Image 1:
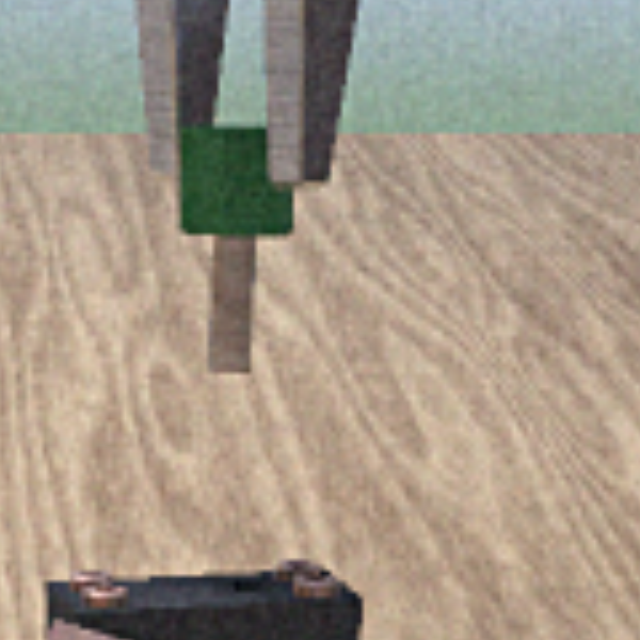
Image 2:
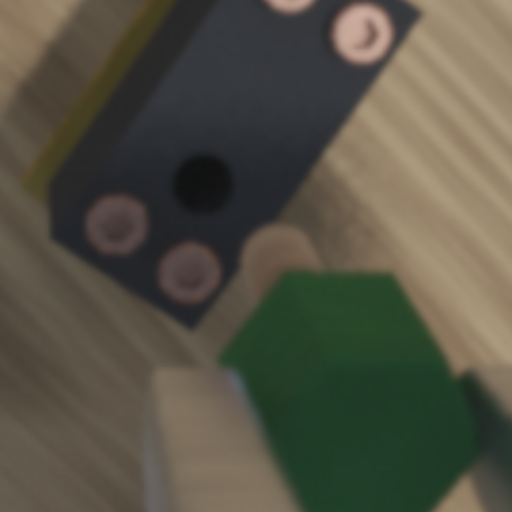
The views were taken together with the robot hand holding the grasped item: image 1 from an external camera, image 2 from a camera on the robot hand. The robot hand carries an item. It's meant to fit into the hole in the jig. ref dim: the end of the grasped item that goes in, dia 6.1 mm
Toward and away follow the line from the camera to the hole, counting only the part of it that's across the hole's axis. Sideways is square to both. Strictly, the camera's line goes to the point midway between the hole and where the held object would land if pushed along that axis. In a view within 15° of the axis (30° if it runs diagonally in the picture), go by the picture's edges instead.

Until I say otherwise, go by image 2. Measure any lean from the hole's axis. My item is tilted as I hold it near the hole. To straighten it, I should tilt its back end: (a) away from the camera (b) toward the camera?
b
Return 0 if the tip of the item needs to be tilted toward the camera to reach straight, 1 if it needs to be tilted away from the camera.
1
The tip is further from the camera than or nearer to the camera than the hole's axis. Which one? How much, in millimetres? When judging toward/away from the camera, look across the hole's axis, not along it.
nearer, 0.4 mm
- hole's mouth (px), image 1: (249, 586)
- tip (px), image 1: (228, 372)
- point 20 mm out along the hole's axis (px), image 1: (251, 446)
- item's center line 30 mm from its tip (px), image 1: (238, 150)
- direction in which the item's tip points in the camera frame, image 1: [-0.04, 0.96, 0.27]
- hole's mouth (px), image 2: (203, 184)
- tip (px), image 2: (276, 256)
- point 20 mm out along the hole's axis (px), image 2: (227, 241)
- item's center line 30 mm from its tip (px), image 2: (360, 432)
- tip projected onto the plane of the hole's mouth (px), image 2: (231, 167)
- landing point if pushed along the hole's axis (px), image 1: (225, 585)
